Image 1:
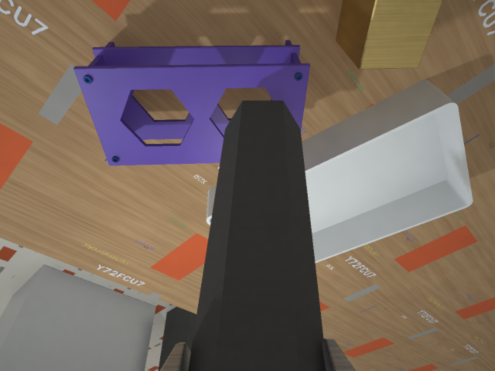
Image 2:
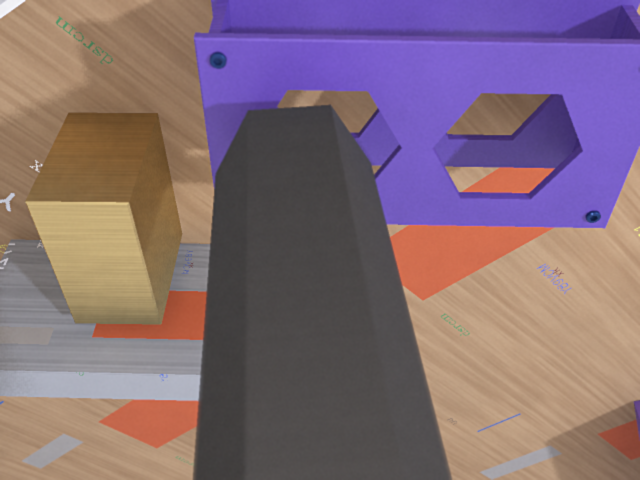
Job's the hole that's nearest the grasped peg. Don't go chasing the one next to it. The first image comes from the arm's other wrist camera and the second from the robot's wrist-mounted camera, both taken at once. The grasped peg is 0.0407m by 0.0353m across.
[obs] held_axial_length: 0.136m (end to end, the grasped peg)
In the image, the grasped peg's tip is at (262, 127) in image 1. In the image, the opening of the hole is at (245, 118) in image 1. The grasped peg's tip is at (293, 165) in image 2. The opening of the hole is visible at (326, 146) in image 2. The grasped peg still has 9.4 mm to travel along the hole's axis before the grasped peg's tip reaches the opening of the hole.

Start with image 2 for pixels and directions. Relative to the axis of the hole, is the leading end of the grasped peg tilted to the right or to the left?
Left

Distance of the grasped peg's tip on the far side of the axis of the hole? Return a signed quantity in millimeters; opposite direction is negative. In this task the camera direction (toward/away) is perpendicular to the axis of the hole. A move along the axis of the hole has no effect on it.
0

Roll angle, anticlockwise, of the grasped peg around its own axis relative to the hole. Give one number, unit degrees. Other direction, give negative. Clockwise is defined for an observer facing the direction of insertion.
2

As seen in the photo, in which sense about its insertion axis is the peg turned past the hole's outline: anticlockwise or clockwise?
anticlockwise

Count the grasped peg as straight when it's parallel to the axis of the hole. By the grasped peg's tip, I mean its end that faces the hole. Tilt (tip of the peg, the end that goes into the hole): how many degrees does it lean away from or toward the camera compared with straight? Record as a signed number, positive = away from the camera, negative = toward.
6°

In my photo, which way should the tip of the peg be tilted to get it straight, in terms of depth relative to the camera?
Toward the camera
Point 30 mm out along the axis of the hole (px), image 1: (248, 148)
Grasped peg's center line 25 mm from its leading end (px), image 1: (261, 159)
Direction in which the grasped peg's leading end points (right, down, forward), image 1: [0.05, -0.74, 0.67]
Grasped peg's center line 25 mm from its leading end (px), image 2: (298, 223)
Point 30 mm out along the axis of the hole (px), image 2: (325, 222)
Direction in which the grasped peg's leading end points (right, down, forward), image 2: [-0.08, -0.62, 0.78]
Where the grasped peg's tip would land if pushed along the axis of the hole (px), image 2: (294, 144)
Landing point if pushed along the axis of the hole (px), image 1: (261, 118)
